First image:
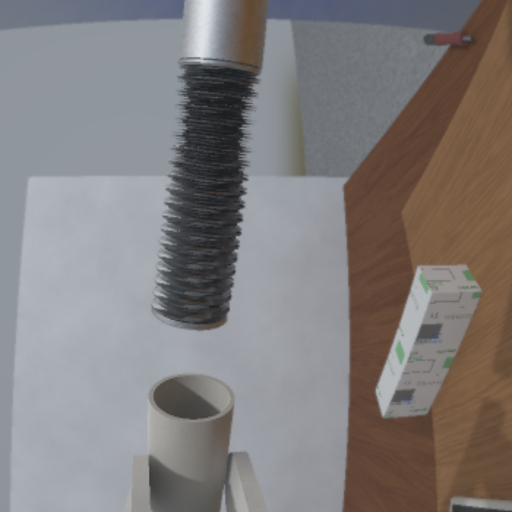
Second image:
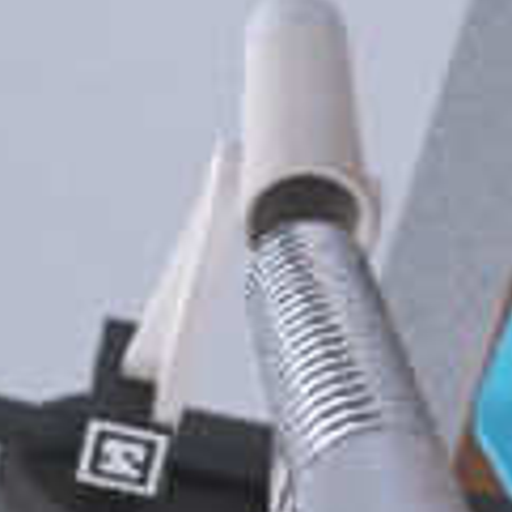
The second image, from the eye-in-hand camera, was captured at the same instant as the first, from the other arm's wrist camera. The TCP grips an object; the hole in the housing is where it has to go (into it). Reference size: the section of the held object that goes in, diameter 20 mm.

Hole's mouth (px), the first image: (191, 396)
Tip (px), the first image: (189, 315)
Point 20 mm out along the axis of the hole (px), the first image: (195, 329)
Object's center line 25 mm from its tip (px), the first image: (202, 217)
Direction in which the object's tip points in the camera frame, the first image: [-0.10, 0.97, 0.21]
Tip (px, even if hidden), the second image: (305, 275)
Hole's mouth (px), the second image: (306, 227)
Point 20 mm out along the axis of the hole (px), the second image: (309, 286)
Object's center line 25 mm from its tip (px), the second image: (330, 354)
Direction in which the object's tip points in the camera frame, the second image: [-0.16, -0.27, 0.95]
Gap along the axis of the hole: 22 mm
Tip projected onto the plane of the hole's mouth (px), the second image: (302, 210)
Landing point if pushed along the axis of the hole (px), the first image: (185, 390)
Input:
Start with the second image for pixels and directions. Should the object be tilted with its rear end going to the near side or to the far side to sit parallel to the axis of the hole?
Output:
Far side
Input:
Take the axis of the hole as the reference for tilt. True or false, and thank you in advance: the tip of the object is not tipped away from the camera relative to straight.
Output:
False
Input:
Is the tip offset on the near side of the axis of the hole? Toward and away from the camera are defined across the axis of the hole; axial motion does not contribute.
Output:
Yes
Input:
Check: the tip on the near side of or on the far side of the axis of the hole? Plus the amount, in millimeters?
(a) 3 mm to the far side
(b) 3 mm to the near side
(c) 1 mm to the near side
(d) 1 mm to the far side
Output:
b
